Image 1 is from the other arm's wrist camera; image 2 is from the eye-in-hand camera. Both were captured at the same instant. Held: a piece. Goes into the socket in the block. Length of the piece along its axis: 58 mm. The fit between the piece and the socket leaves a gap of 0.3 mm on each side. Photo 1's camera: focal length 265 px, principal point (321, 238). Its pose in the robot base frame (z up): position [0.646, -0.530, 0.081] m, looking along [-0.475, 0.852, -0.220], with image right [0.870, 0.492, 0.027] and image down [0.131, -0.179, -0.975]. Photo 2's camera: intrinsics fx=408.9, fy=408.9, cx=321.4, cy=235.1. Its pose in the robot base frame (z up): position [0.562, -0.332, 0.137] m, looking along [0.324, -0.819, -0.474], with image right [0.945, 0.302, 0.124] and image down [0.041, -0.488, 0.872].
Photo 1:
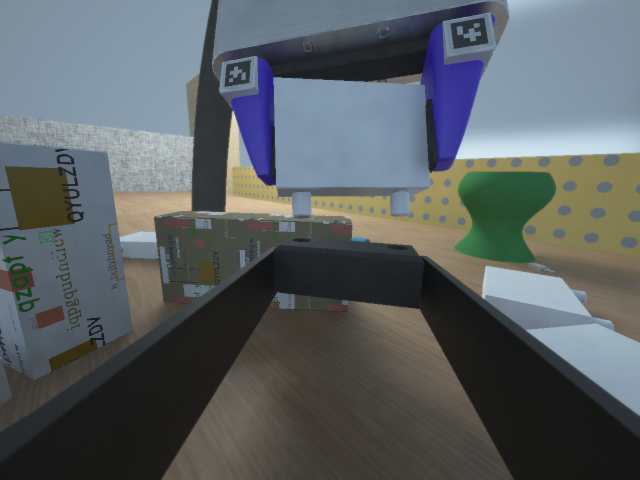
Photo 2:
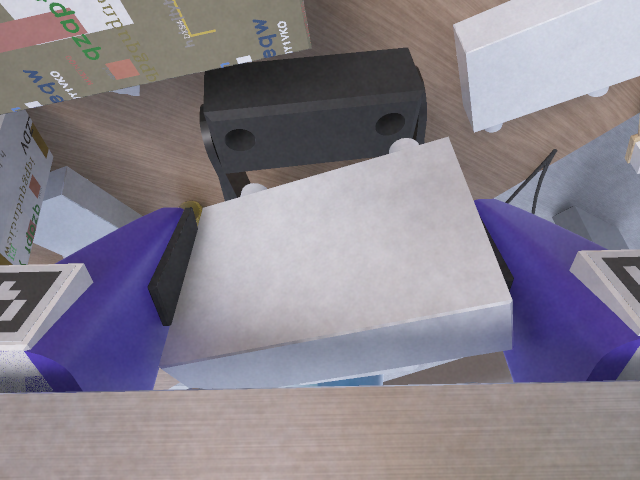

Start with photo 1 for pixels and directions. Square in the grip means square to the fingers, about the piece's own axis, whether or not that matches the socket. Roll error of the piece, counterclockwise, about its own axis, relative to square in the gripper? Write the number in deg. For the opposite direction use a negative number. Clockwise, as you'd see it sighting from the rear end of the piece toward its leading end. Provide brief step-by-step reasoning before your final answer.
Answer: Across its leading end, its midline runs from (292, 217) to (408, 215)
Square in the fingers, that would run from (295, 219) to (414, 212)
So it's rolled about 18° counterclockwise
=> 18

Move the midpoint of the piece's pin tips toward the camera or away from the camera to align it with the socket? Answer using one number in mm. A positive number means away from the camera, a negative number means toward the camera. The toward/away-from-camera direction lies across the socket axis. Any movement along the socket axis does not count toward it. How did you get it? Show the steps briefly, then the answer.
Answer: Photo 1: leading end at (352, 216), socket at (348, 243)
Photo 2: leading end at (326, 172), socket at (315, 132)
Let g be the gap along the axis, d the offset away from photo 1's camera, and s the offset to the right in photo 1
s ≈ 1.1 mm
In photo 1 it looks 12.4 mm out along the axis: 0.98 g + 0.2 d = 12.4
In photo 2 it looks 11.5 mm out along the axis: 0.71 g - 0.7 d + 0.01 s = 11.5
Solving: g = 13.3 mm, d = -3.0 mm
=> 3.0

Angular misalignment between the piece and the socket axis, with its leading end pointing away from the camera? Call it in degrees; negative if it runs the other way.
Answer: -13

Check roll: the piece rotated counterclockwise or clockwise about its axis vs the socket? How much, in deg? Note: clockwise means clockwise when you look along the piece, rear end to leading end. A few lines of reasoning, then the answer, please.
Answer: Across its leading end, its midline runs from (292, 217) to (408, 215)
Matched to the socket, that would run from (295, 219) to (414, 212)
So it's rolled about 18° counterclockwise
=> counterclockwise, 18°

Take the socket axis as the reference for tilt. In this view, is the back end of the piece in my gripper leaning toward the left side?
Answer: Yes

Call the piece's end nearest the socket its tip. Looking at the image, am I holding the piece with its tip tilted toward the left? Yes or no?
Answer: No

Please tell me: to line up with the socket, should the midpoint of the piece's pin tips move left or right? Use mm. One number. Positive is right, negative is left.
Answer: -1.1

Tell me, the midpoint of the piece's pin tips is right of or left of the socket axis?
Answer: right
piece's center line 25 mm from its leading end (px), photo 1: (350, 161)
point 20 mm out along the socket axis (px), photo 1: (350, 200)
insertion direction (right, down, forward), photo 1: [-0.04, 0.98, 0.18]
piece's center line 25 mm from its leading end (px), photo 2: (328, 235)
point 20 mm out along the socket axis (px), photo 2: (324, 185)
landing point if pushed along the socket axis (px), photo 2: (320, 138)
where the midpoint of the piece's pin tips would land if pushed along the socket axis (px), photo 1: (350, 245)

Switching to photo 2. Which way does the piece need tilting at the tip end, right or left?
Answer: Left

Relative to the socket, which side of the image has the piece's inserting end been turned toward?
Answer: Right

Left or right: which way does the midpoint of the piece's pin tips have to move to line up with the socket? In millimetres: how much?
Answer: left, 1.1 mm

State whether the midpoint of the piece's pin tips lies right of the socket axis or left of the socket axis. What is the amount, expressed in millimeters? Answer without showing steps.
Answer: right, 1.1 mm
